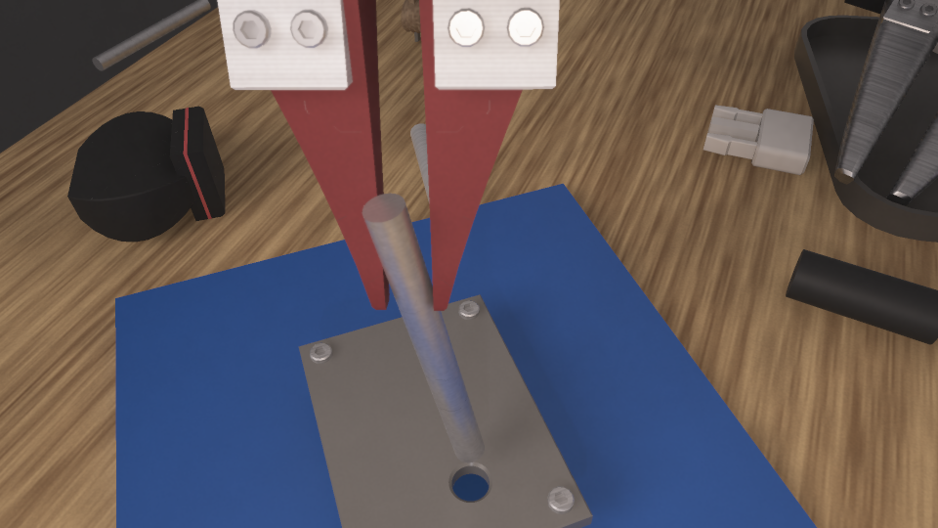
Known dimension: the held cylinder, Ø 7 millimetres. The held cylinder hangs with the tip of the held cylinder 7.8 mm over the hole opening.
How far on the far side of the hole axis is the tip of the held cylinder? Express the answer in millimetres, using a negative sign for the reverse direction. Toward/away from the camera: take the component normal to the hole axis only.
4.2
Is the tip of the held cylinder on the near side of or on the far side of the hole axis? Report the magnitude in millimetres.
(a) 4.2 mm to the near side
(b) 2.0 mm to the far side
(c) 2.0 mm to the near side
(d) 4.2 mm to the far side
d
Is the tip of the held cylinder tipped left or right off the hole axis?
Right
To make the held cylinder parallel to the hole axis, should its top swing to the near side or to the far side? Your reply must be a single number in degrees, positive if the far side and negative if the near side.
-1
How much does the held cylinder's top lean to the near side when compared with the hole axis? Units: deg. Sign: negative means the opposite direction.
-1
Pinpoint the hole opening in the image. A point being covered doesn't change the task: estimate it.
(470,481)
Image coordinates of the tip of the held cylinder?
(469,449)
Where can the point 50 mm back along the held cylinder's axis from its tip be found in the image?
(419,307)
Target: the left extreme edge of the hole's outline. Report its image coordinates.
(451,482)
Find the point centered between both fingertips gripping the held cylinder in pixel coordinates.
(411,305)
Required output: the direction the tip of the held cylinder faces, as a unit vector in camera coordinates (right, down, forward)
[0.19, 0.70, 0.69]
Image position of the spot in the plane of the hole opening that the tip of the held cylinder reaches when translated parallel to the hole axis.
(470,465)
